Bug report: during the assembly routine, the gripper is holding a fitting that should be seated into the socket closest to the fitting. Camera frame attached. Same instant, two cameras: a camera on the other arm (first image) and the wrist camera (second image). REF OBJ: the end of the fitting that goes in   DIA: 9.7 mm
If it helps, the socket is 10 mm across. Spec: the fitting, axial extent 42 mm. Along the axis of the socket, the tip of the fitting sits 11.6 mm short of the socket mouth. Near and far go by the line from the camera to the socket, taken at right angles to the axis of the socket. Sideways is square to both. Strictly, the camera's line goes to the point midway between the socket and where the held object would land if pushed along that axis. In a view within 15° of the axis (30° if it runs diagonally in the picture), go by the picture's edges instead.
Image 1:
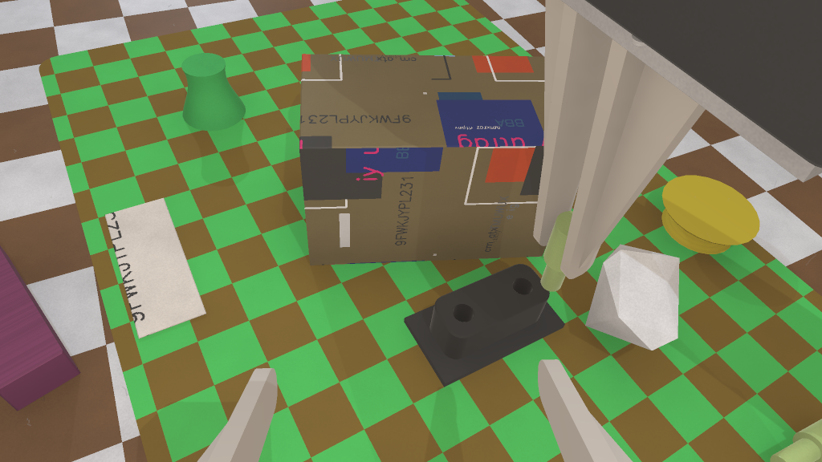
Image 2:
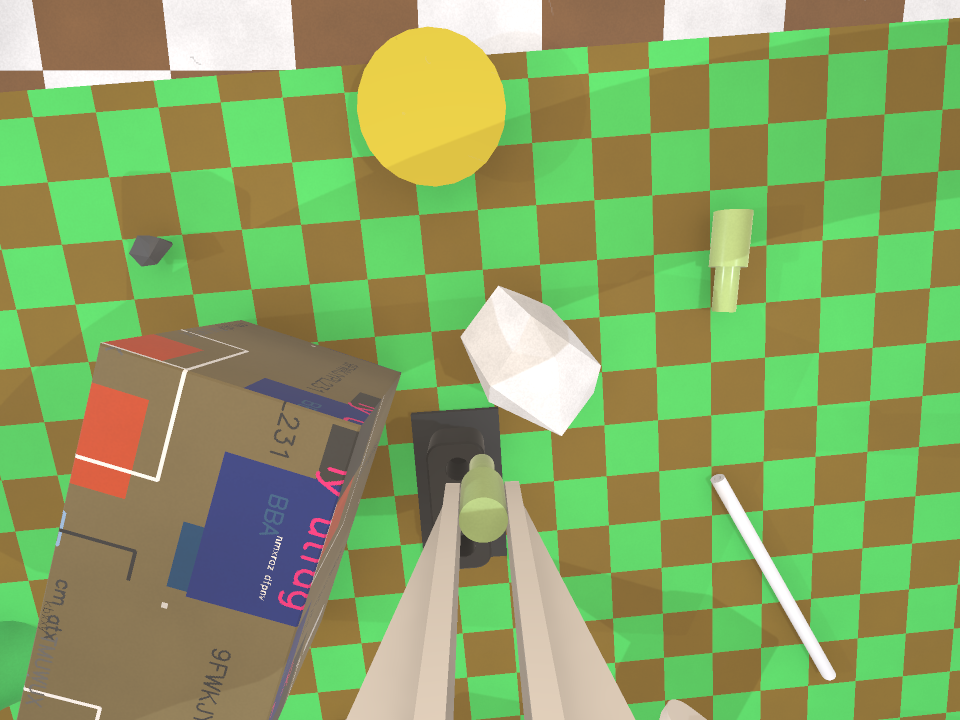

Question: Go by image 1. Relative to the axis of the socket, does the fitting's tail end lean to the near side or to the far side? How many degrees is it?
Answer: Near side, 1°

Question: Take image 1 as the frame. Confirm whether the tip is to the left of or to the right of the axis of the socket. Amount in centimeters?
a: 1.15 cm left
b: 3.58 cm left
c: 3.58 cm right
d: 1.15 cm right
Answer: d

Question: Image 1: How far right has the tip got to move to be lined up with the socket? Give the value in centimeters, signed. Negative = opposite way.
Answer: -1.15

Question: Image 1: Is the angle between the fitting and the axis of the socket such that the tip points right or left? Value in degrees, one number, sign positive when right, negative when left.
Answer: +2

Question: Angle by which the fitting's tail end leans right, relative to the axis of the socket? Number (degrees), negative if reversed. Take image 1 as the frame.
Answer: -2

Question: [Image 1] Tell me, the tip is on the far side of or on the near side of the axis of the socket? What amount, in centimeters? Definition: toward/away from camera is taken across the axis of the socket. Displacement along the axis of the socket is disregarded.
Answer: Near side, 0.11 cm

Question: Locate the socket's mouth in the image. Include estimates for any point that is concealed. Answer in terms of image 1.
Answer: (522, 286)

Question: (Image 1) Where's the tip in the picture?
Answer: (550, 283)

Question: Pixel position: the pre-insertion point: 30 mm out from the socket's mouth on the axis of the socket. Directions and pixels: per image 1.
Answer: (538, 247)

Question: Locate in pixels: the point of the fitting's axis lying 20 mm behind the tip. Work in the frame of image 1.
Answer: (561, 257)

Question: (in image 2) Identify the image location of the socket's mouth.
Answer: (457, 469)

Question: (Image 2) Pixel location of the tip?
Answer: (481, 465)

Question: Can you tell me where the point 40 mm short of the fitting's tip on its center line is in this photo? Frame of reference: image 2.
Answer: (483, 516)

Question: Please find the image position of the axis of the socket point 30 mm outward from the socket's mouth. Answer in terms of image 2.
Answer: (455, 501)

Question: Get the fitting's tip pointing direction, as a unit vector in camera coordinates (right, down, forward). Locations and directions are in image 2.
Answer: [-0.02, -0.20, 0.98]

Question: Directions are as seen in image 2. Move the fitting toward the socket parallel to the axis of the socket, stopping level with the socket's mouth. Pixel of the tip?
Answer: (481, 454)

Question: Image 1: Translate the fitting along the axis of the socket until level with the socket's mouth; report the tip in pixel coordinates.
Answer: (544, 297)

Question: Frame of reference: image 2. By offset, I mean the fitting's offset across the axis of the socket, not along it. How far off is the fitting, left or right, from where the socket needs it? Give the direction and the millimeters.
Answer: 9.7 mm right
